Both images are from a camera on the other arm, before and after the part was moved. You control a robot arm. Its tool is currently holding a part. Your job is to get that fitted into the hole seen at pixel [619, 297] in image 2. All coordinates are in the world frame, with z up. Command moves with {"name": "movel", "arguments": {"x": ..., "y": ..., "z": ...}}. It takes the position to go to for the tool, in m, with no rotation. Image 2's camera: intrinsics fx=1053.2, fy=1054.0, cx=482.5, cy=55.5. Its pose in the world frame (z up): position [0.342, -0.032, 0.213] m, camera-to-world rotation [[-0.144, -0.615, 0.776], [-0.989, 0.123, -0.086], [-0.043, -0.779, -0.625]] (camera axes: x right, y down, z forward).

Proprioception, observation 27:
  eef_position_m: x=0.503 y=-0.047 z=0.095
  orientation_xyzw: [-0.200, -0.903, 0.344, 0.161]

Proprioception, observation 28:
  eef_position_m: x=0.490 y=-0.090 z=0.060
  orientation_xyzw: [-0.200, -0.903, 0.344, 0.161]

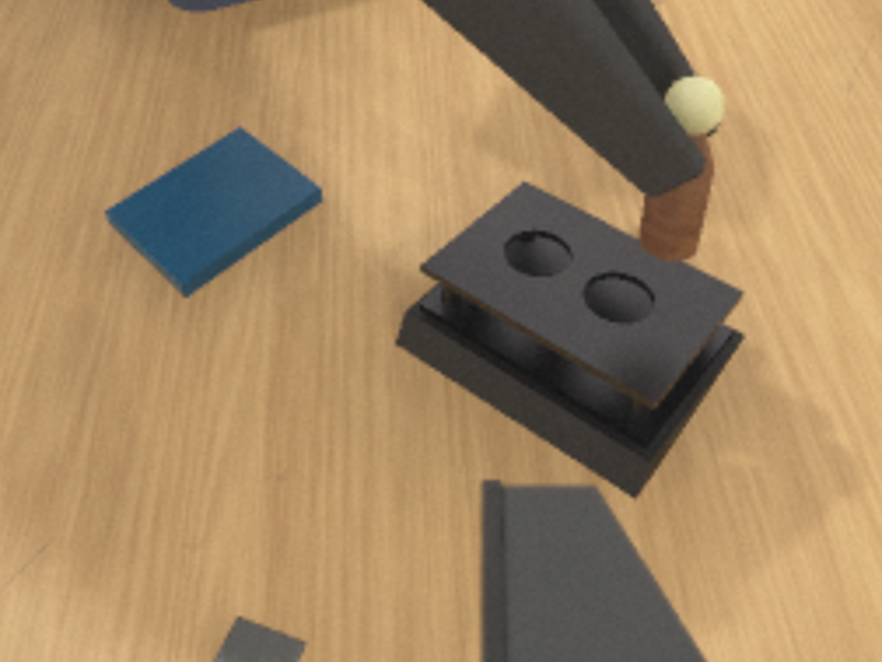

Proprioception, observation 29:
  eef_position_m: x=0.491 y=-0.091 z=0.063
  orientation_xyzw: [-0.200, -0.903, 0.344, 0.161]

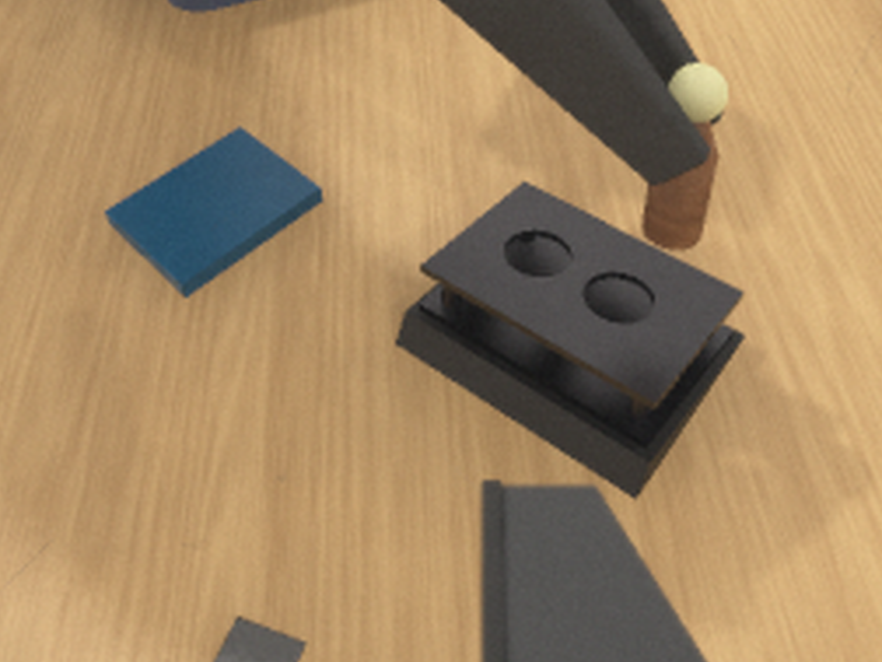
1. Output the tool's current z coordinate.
0.063

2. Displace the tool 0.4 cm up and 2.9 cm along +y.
{"name": "movel", "arguments": {"x": 0.491, "y": -0.062, "z": 0.067}}

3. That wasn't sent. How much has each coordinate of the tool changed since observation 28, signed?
x=0.001 y=-0.001 z=0.003

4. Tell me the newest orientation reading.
[-0.200, -0.903, 0.344, 0.161]
